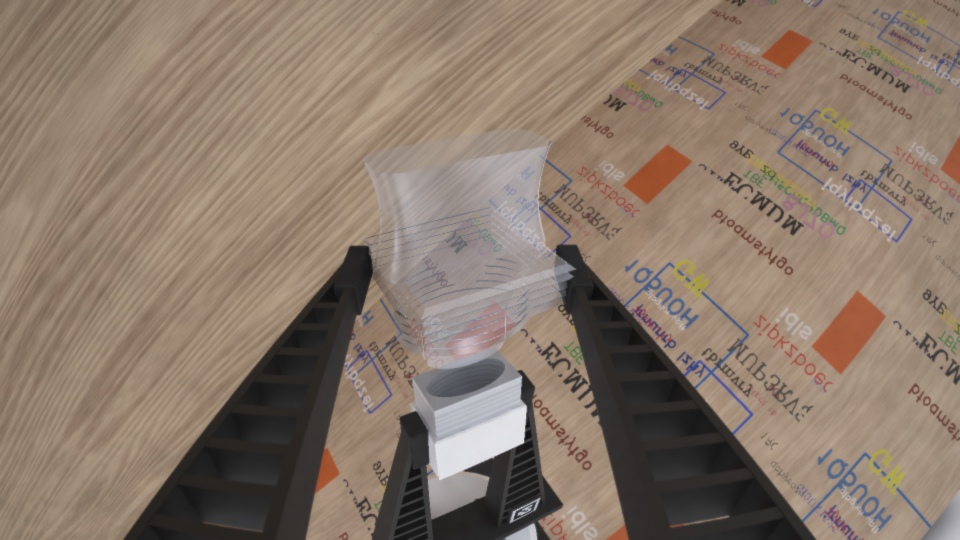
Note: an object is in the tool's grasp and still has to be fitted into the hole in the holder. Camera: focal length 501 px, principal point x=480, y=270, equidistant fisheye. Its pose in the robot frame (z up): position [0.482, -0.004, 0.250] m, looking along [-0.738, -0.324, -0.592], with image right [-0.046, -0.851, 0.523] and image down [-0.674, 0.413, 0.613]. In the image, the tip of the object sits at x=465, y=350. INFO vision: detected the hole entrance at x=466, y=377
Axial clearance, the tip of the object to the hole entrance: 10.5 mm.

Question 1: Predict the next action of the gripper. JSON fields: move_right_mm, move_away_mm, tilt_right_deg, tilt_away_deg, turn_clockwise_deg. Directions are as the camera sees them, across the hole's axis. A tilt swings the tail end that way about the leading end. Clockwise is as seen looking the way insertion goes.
{"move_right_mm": 0.0, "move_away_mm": 0.0, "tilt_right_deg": 0, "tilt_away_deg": 0, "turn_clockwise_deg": 0}
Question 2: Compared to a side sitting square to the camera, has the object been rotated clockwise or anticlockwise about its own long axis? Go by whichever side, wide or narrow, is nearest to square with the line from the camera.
Anticlockwise
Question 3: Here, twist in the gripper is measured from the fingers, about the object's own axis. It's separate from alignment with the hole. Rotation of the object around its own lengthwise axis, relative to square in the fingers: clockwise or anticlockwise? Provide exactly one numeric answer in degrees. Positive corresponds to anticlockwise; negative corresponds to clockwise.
27
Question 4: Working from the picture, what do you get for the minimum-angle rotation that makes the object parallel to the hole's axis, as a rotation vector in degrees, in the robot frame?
[0, 0, 0]
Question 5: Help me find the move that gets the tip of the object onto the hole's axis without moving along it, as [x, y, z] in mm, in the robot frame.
[0.0, 0.0, -0.1]
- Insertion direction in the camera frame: [0.01, 0.85, 0.53]
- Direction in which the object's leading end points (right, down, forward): [0.01, 0.85, 0.53]
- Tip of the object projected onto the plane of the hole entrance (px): x=466, y=377
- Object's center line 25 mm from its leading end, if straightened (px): x=463, y=276
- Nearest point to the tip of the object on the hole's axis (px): x=465, y=350
